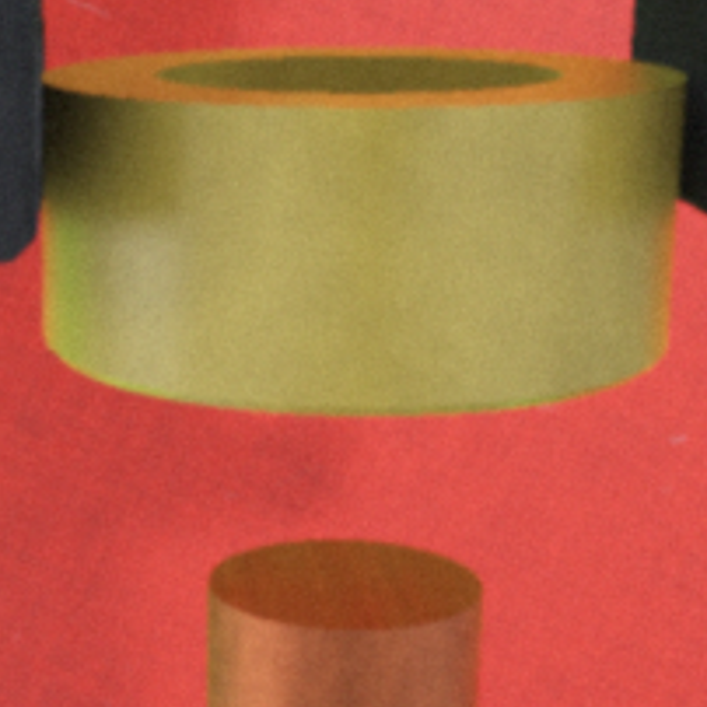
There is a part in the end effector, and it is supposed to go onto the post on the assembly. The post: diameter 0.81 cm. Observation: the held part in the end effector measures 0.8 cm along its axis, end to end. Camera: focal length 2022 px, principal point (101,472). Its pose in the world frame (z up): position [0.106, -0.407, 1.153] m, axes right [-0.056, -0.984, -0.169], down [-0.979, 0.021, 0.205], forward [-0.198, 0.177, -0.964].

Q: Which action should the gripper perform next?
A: It's lined up and straight, so slide it straight on.

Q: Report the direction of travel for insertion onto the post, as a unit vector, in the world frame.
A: [-1.00, 0.06, -0.08]

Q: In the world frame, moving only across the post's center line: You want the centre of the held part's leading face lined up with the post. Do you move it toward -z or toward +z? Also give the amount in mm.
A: 0.0 mm

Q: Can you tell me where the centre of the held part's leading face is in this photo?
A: (350,340)

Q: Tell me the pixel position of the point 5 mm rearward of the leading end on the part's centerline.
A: (354,165)

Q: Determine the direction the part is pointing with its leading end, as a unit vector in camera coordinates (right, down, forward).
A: [0.01, 0.96, 0.28]

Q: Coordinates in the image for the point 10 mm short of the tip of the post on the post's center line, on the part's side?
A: (352,246)

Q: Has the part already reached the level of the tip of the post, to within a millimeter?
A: No

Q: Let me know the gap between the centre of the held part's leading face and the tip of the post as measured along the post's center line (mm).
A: 7.3 mm

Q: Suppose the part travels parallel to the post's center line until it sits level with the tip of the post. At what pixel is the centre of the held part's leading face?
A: (344,581)

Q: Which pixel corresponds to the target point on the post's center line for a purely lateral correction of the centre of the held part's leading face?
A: (350,340)

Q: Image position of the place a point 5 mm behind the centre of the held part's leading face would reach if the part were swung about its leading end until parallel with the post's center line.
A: (354,165)

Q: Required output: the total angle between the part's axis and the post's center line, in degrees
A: 0°
